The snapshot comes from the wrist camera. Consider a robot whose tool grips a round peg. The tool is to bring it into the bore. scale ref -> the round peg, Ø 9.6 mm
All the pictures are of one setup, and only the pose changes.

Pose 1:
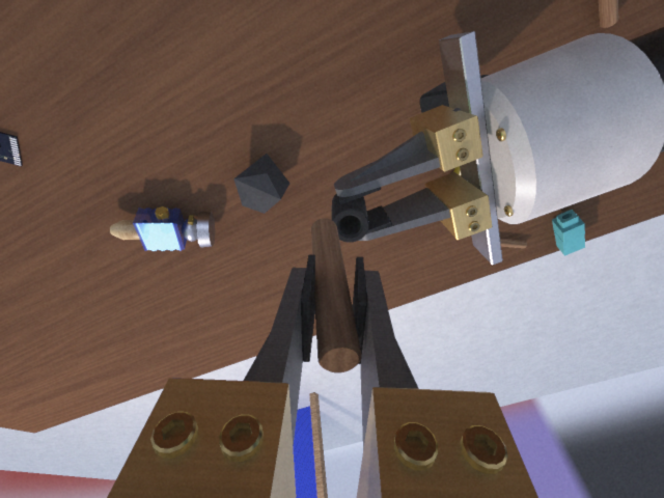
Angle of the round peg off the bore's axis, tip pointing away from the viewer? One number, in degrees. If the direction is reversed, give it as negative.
0
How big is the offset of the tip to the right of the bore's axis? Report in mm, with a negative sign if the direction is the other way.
-10
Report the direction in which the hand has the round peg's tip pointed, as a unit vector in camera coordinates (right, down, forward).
[-0.08, -0.53, 0.84]

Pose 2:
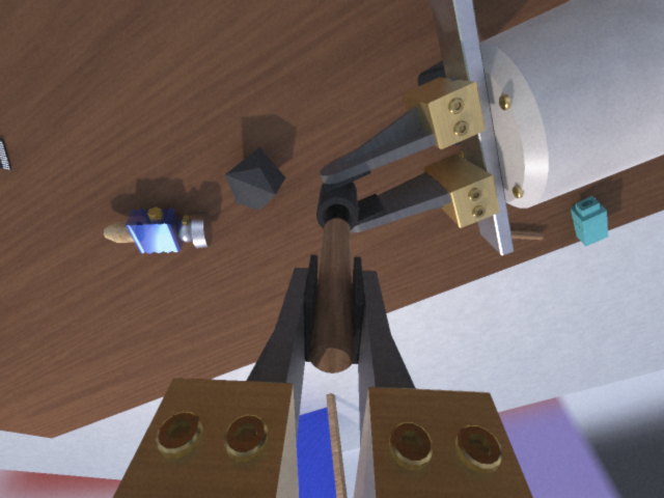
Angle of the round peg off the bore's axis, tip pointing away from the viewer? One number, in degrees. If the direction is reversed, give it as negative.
0
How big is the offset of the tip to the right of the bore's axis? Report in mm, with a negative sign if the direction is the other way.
0
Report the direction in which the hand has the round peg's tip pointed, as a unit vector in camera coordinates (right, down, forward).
[0.03, -0.53, 0.85]
